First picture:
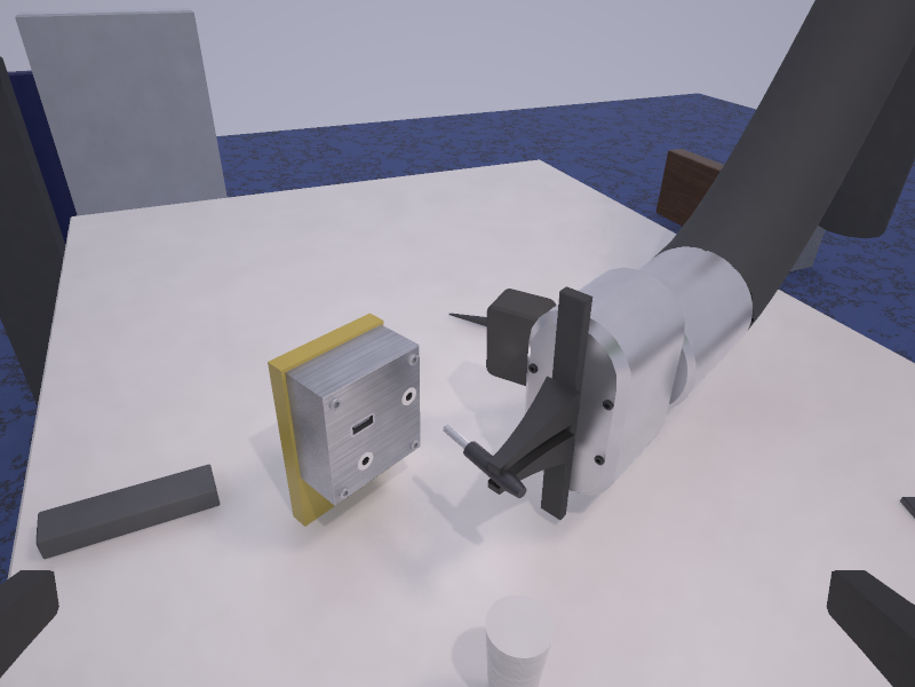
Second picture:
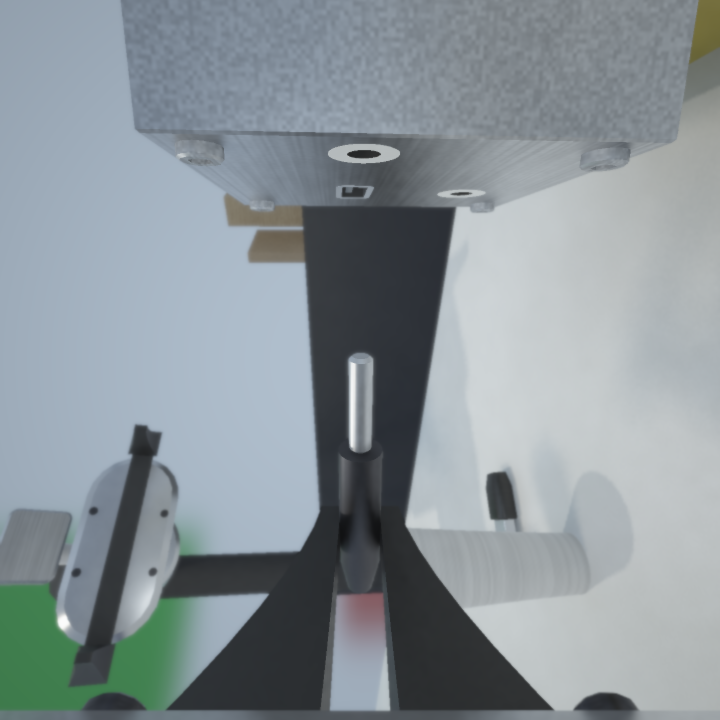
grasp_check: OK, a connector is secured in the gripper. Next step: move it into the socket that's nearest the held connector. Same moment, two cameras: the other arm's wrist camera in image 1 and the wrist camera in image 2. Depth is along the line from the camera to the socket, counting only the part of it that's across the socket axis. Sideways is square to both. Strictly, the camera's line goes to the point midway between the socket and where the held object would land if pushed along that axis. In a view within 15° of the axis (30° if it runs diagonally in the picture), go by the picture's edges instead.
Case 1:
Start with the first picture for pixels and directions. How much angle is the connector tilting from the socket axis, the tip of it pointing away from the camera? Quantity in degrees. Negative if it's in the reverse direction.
6
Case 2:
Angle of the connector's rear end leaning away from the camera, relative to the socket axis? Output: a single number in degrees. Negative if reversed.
-6
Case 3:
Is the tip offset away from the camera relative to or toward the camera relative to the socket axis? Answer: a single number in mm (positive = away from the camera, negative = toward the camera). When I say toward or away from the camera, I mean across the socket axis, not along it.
-3.4
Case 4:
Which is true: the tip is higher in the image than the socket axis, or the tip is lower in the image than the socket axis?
Lower
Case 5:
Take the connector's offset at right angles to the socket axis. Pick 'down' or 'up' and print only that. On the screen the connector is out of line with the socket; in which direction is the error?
down
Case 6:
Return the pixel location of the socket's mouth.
[409, 396]
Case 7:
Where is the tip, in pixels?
[445, 427]
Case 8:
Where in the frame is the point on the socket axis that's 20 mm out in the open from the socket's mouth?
[438, 414]
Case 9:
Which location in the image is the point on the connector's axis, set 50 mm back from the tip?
[519, 491]
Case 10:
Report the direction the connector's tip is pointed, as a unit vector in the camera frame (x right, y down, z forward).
[-0.61, -0.44, 0.66]
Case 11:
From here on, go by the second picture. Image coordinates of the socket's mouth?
[364, 154]
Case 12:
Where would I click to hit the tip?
[360, 355]
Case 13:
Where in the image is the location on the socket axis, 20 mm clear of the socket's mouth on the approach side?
[363, 301]
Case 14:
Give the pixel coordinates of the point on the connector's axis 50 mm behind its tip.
[359, 578]
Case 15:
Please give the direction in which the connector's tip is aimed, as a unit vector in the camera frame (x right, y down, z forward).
[0.00, -0.93, -0.38]
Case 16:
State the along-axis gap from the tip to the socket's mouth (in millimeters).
29.2 mm
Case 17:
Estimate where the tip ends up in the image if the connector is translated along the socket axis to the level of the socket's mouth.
[360, 163]
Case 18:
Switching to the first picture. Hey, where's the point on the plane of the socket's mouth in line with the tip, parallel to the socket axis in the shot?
[401, 400]
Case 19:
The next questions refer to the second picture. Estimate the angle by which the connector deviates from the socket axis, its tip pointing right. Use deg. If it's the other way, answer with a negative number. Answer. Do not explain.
0
